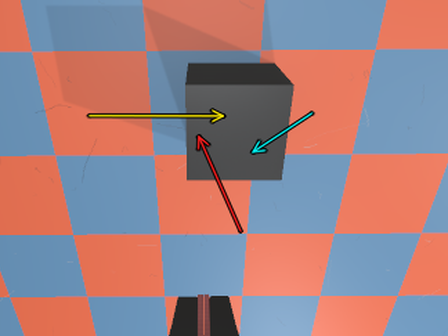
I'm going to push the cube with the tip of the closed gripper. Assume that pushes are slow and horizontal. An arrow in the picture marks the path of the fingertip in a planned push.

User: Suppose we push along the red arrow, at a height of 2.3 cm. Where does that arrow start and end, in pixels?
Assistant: From (240, 231) to (198, 136)

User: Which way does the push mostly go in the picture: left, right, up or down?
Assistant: up

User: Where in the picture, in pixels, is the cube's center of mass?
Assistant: (232, 119)

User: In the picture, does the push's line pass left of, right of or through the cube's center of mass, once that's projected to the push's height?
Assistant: Left of it

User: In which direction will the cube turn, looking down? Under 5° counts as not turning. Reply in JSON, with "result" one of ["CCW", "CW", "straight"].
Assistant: {"result": "CW"}
